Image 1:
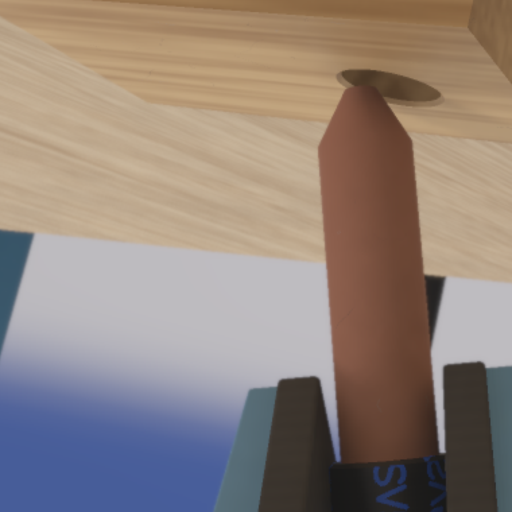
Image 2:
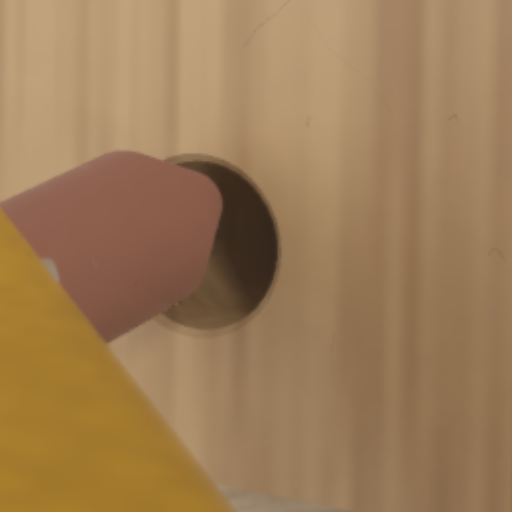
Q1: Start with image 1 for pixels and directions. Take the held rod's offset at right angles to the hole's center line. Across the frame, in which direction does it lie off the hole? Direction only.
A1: left

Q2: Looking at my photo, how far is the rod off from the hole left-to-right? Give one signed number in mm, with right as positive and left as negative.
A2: -3.8 mm

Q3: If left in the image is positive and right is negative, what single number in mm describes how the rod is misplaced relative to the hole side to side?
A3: +3.8 mm

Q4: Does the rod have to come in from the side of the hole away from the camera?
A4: Yes

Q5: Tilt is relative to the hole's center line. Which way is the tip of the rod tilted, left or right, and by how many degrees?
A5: Left, 17 degrees
